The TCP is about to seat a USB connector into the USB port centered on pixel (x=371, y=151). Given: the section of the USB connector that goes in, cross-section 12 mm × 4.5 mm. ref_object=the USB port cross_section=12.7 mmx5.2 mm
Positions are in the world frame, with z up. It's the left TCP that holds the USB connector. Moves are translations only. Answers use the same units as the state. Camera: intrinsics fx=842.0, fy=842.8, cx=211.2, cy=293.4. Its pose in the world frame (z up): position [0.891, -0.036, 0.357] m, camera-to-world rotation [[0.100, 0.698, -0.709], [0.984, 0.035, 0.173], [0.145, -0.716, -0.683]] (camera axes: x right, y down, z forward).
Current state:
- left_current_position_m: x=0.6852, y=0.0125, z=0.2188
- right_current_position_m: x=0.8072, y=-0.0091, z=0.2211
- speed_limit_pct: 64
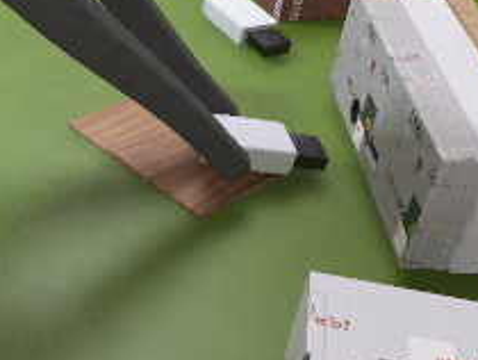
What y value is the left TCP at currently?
0.0125 m

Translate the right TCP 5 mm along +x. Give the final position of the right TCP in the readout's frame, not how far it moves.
x=0.8122, y=-0.0091, z=0.2211
